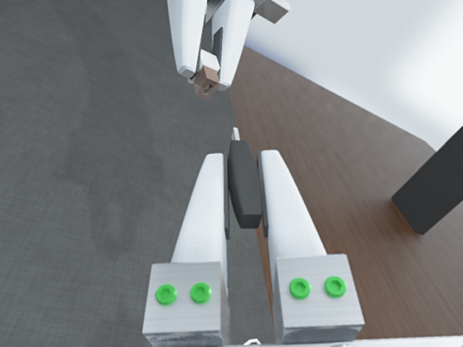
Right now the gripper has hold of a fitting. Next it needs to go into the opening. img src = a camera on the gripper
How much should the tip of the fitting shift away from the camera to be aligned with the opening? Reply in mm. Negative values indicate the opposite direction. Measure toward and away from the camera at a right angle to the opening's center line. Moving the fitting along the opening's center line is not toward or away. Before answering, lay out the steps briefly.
Leading end at x=234, y=132, opening at x=208, y=89
Gap along the axis ≈ 29.0 mm
Pushed straight in, it lands at x=221, y=91
Its miss has a component of 5.7 px away from the camera
Scale that way ≈ 1.77 px/mm
Offset = 5.7 / 1.77 = 3.2 mm
=> -3.2
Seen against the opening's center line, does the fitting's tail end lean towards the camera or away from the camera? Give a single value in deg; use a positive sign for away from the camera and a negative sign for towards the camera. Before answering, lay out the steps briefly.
Leading end at x=234, y=132
30 mm back along its center line: x=244, y=185
If it were straight, that would be at x=251, y=187
The difference has a component of 4.1 px towards the camera
At about 1.67 px/mm, that's 4.1 / 1.67 = 2.5 mm
Its tail end leans asin(2.5 / 30) = 5° that way, so its leading end points away from the camera
=> -5
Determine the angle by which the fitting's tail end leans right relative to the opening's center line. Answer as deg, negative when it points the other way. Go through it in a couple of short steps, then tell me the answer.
Leading end at x=234, y=132
30 mm back along its center line: x=244, y=185
If it were straight, that would be at x=251, y=187
The difference has a component of 6.6 px left
At about 2.79 px/mm, that's 6.6 / 2.79 = 2.4 mm
Its tail end leans asin(2.4 / 30) = 5° that way, so its leading end points right
=> -5
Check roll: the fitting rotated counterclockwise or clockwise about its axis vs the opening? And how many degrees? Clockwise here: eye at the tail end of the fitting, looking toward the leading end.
counterclockwise, 24°
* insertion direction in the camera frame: [-0.20, -0.74, 0.64]
